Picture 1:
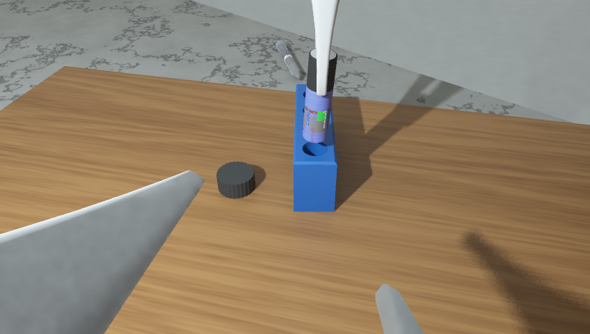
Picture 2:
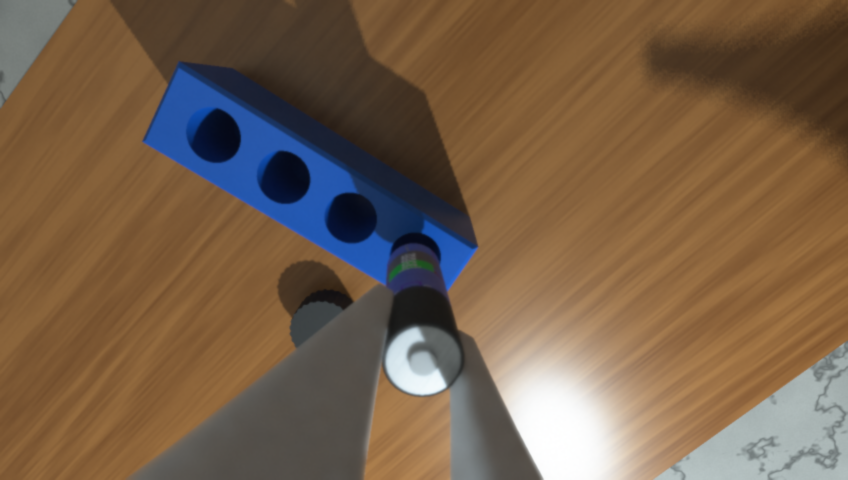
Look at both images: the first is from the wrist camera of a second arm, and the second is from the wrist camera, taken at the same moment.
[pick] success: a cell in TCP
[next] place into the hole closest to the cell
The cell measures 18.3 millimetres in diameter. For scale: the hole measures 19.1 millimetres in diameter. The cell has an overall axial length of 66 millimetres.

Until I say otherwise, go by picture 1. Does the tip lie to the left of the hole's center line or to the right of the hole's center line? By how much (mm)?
0 mm
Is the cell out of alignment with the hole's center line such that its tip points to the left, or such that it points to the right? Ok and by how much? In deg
4° left
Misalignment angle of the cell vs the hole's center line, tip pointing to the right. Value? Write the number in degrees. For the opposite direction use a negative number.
-4
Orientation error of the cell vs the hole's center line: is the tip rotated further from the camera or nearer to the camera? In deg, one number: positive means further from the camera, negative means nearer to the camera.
+3
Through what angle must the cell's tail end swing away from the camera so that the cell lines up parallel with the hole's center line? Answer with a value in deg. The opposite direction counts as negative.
+3
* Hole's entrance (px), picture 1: (315, 148)
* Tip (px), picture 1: (314, 135)
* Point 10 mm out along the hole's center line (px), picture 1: (315, 137)
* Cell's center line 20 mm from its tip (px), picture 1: (317, 112)
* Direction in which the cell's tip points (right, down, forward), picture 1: [-0.05, 0.76, 0.65]
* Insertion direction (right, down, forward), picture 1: [0.01, 0.79, 0.61]
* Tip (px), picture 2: (413, 268)
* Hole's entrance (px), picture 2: (415, 257)
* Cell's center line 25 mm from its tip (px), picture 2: (416, 294)
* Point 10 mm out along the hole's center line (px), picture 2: (414, 266)
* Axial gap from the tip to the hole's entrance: 12 mm
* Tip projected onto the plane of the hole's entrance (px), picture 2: (414, 258)
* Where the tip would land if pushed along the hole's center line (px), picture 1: (314, 148)
